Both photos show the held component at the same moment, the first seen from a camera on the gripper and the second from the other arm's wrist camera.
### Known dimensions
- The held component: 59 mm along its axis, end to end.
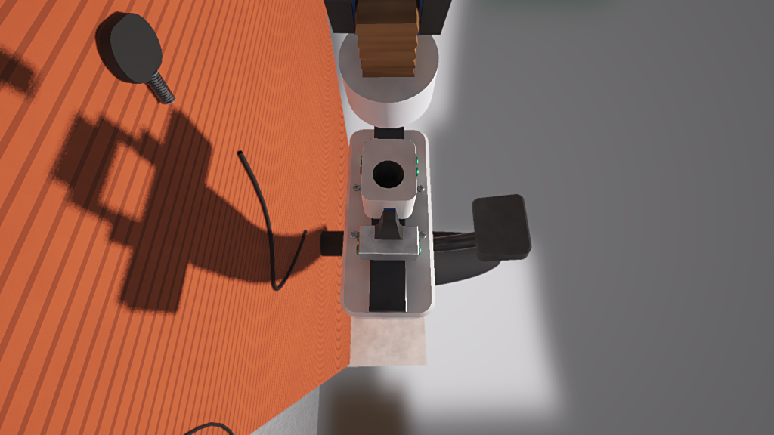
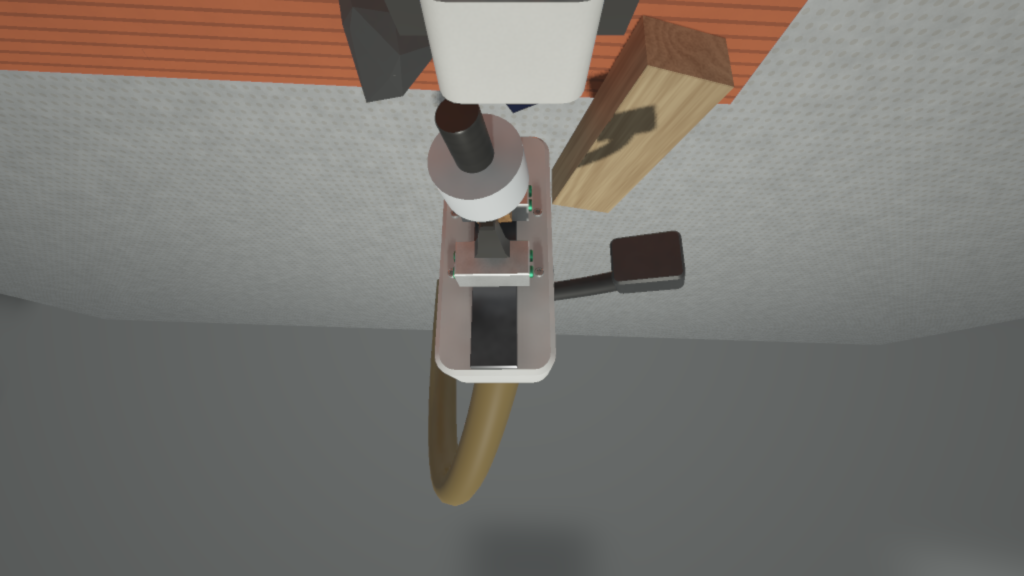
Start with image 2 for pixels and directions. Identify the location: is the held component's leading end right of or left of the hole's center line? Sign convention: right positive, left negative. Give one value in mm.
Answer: -19.4

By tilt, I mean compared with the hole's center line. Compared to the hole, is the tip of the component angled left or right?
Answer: Left.

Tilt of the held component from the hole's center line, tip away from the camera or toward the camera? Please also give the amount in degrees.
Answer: toward, 1°
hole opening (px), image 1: [388, 174]
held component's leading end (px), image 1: [390, 117]
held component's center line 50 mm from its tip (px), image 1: [387, 28]
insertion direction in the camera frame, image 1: [-0.01, 0.35, 0.94]
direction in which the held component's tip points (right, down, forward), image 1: [0.03, 0.20, 0.98]
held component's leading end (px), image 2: [456, 113]
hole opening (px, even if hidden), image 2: [524, 58]
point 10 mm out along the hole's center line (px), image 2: [523, 89]
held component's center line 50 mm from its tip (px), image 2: [491, 195]
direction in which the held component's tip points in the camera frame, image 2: [-0.16, -0.26, -0.95]
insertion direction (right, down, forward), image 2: [0.00, -0.30, -0.95]
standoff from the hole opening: 18.5 mm
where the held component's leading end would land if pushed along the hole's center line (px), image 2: [446, 59]
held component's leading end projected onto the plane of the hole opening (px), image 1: [389, 140]
